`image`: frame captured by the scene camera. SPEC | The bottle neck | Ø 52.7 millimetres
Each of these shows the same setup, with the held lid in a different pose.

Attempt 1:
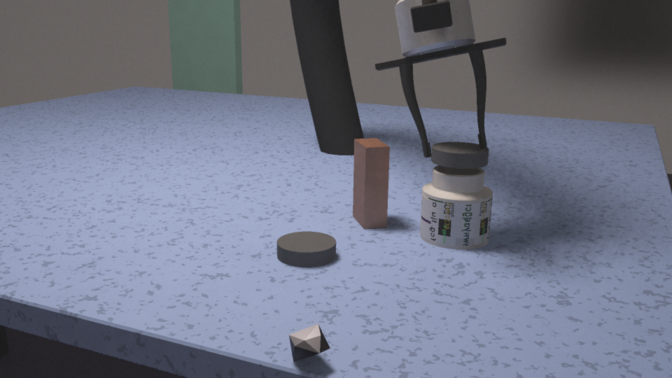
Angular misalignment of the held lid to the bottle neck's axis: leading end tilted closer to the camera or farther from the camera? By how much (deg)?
0°
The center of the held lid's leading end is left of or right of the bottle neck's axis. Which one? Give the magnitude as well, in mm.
0.0 mm
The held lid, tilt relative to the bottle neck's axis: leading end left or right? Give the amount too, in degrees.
0°
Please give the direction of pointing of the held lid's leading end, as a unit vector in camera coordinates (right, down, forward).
[-0.01, 0.96, 0.28]

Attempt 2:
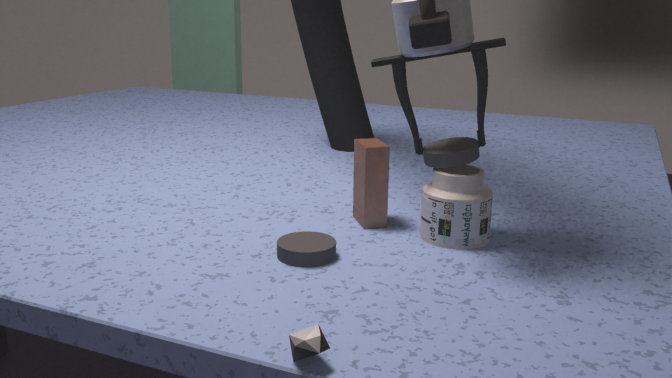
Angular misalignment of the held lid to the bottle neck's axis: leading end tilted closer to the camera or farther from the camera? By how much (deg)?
farther, 4°
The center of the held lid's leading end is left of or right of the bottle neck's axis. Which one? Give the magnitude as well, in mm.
left, 7.8 mm
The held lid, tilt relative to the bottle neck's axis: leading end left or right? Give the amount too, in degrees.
right, 11°
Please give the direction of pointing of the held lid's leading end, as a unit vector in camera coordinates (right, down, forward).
[0.19, 0.93, 0.31]

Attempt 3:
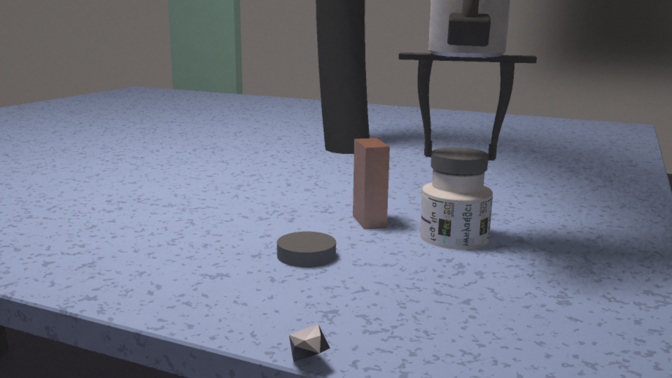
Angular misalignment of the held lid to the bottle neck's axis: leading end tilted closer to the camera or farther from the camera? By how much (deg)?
0°
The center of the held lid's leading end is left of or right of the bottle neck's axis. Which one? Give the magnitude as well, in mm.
0.0 mm
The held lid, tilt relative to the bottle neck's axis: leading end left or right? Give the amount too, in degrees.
0°
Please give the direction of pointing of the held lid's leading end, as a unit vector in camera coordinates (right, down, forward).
[-0.01, 0.96, 0.28]

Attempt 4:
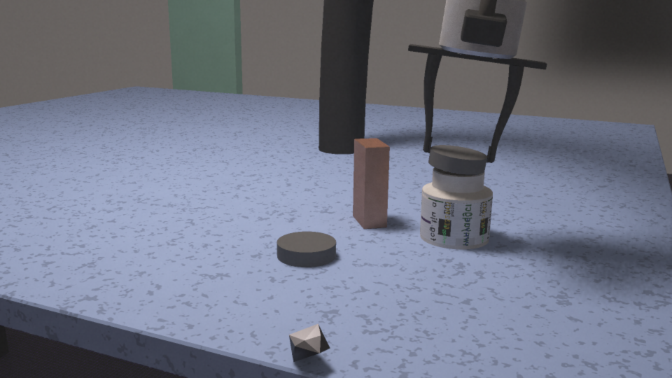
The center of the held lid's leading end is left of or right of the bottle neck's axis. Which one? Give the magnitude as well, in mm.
left, 2.7 mm
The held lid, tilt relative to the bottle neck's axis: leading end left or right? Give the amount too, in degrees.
left, 6°
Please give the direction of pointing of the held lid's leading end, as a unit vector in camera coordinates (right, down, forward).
[-0.12, 0.95, 0.29]
